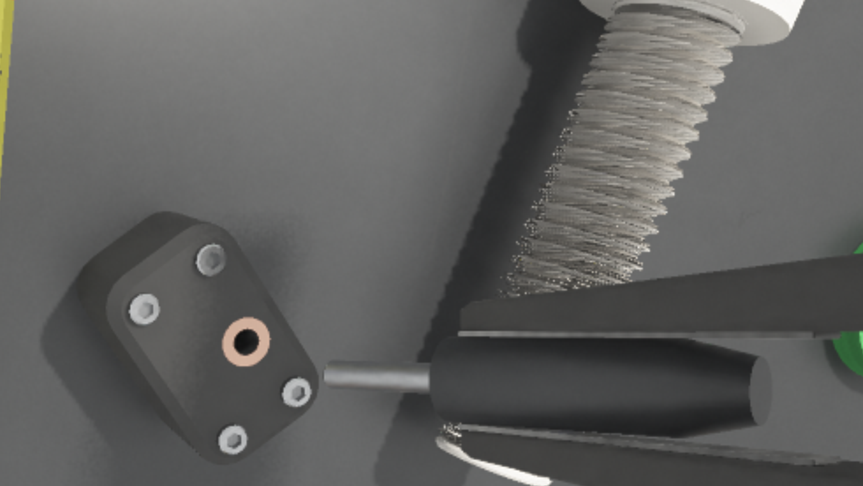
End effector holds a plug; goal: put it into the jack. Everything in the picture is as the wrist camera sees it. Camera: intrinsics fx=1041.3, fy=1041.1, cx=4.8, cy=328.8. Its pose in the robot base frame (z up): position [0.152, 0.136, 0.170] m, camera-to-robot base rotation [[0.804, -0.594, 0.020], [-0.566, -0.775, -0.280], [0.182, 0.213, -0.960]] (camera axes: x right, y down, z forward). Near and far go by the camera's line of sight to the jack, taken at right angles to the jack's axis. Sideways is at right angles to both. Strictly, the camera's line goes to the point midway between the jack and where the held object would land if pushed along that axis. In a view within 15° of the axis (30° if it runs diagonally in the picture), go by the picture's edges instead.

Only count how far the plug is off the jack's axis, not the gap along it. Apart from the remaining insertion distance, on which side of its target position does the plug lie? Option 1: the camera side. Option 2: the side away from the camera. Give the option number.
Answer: 2

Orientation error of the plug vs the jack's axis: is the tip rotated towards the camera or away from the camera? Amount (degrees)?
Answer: 21 deg towards

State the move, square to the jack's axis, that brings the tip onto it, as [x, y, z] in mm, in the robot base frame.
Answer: [-3.2, 2.9, 0.0]

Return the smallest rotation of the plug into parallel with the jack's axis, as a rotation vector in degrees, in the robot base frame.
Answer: [-8, -29, 0]

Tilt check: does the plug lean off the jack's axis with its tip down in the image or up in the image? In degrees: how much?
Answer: 22 deg down

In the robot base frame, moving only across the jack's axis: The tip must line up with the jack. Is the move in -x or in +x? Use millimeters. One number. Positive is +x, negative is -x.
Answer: -3.2

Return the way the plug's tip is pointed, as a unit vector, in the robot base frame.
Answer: [-0.49, 0.13, -0.86]

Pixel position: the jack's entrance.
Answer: [246, 342]

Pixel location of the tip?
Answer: [328, 374]

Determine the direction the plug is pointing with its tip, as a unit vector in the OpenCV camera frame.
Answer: [-0.62, 0.00, 0.78]

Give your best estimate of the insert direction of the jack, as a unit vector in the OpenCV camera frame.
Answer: [-0.18, -0.21, 0.96]

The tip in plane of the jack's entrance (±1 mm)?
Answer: no

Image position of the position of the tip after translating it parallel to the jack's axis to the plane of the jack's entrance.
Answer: [271, 344]

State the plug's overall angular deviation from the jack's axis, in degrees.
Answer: 30
